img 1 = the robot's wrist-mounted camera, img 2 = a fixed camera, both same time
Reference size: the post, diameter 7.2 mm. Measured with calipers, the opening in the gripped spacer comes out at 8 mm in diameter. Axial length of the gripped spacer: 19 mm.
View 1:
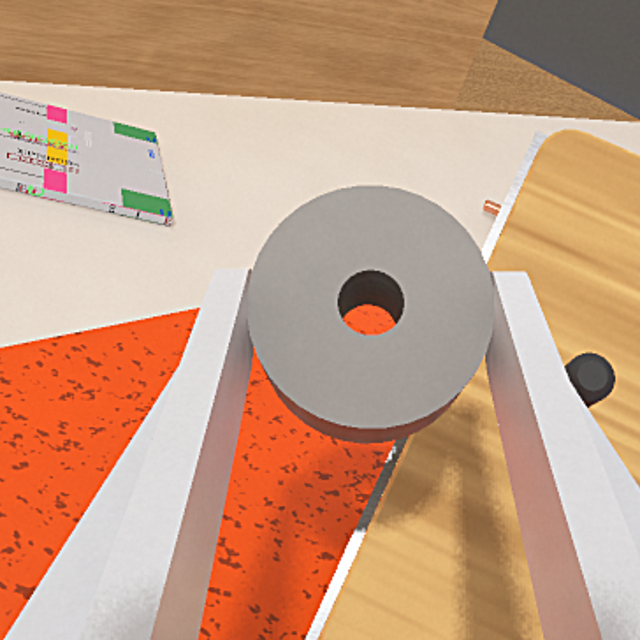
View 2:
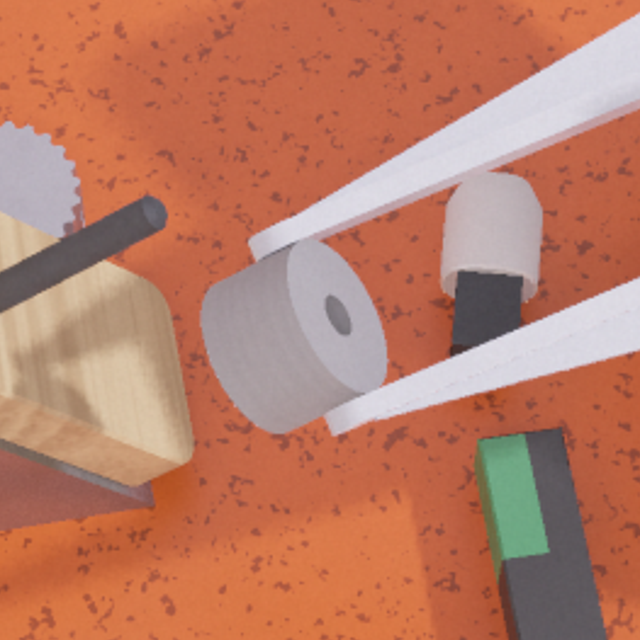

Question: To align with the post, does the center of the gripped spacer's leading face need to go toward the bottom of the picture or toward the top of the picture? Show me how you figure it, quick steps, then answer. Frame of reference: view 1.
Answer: Leading end at (367, 333), post at (592, 375)
Gap along the axis ≈ 7.3 mm
Pushed straight on, it lands at (367, 343)
Its miss has a component of 32.1 px toward the top of the picture
Scale that way ≈ 6.91 px/mm
Offset = 32.1 / 6.91 = 4.6 mm
So: Down
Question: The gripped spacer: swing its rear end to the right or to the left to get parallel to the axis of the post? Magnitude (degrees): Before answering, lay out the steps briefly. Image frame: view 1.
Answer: Leading end at (367, 333)
10 mm back along its center line: (369, 318)
If it were straight, that would be at (368, 318)
The difference has a component of 0.5 px to the right
At about 7.75 px/mm, that's 0.5 / 7.75 = 0.1 mm
Its rear end leans asin(0.1 / 10) = 1° that way, so its leading end points to the left
So: Left, 1°
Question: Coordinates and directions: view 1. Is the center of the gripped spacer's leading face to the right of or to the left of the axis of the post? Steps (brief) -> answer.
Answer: Leading end at (367, 333), post at (592, 375)
Gap along the axis ≈ 7.3 mm
Pushed straight on, it lands at (367, 343)
Its miss has a component of 224.4 px to the left
Scale that way ≈ 6.91 px/mm
Offset = 224.4 / 6.91 = 32.5 mm
So: Left
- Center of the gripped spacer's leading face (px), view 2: (251, 358)
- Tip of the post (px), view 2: (160, 209)
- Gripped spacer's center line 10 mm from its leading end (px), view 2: (295, 336)
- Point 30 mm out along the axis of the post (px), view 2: (291, 140)
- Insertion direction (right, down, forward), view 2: [-0.80, 0.38, 0.47]
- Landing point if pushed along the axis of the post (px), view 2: (219, 373)
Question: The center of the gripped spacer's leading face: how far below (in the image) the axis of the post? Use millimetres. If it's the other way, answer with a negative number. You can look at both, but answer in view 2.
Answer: 31.7
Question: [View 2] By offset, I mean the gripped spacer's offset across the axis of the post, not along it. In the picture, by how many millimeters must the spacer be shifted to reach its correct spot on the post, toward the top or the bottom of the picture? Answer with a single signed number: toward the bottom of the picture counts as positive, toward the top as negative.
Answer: -31.7 mm
